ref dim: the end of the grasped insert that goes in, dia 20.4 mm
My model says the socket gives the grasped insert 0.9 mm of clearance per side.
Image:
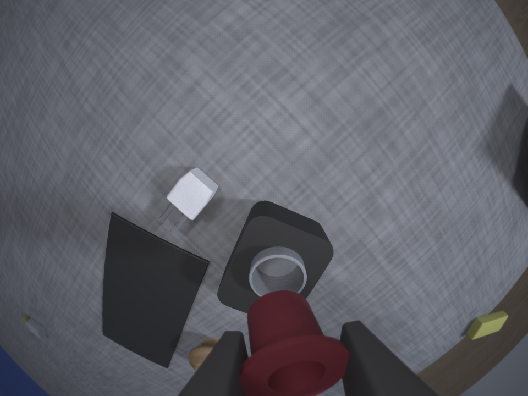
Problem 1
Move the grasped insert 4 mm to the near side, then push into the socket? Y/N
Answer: No. That move goes the wrong way. Tilt the grasped insert's back end 9.0° left, pivoting on its leading end. Shift the grasped insert 4 mm to the far side. Then push it straight in.
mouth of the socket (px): [277, 280]
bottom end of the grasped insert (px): [279, 315]
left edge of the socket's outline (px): [251, 280]
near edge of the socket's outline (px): [277, 257]
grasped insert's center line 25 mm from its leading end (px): [297, 377]
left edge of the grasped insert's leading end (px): [247, 319]
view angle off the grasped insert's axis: 42.7°

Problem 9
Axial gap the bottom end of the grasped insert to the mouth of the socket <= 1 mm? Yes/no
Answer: no
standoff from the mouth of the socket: 27 mm
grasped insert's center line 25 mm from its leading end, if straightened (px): [280, 381]
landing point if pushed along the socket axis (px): [277, 271]
